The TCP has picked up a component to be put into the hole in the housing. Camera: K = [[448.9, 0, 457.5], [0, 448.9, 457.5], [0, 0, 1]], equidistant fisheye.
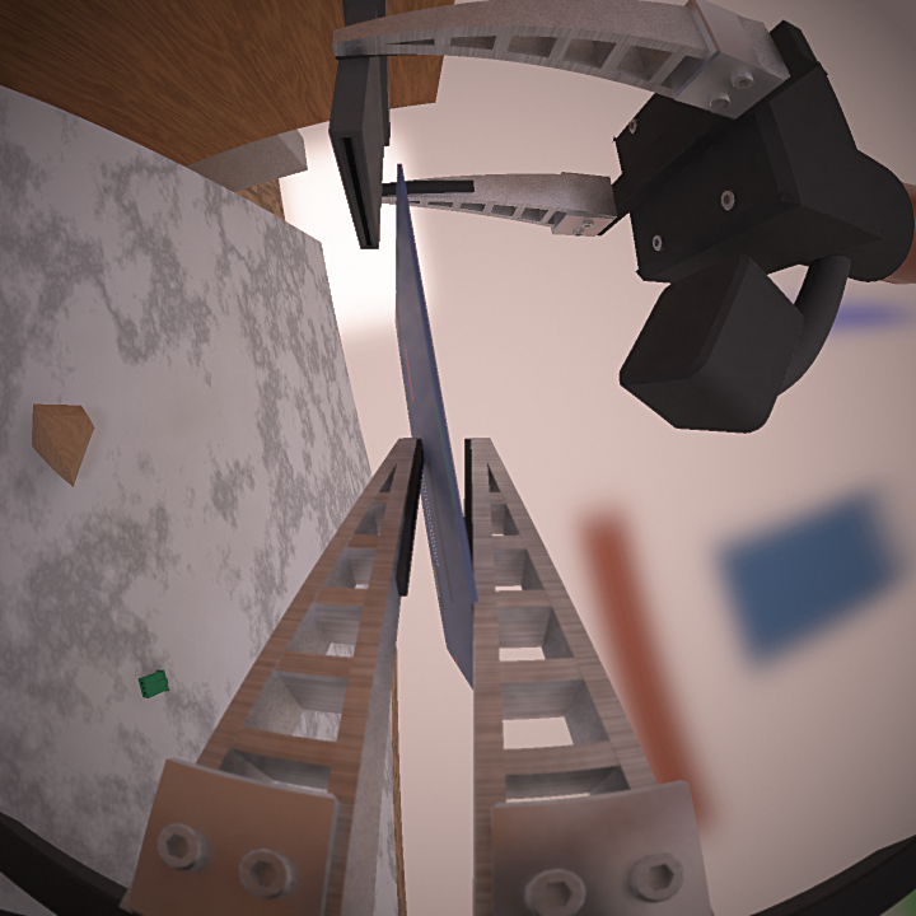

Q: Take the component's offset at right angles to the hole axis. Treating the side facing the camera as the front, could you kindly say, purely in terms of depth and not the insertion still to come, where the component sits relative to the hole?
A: Behind it
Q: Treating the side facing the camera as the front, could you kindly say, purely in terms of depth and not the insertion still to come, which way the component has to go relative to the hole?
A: Toward the front
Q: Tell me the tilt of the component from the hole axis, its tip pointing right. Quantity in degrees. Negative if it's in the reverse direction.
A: -6
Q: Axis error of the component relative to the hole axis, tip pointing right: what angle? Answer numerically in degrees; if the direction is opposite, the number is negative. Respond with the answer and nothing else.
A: -6
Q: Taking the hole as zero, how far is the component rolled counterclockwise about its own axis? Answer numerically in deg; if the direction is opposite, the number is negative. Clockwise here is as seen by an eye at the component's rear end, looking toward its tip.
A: -2
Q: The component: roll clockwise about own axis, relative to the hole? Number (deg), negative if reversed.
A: +2
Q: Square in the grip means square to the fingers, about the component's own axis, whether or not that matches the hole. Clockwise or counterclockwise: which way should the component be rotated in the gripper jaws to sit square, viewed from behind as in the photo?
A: Counterclockwise
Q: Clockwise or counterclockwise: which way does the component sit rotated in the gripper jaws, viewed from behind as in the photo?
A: Clockwise
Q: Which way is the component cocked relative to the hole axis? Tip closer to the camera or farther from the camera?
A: Farther
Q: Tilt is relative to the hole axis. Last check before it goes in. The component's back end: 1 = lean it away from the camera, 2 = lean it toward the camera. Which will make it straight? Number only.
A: 1
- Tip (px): (397, 256)
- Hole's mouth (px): (360, 206)
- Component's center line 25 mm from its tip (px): (410, 352)
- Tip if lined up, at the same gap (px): (357, 251)
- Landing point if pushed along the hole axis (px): (398, 212)
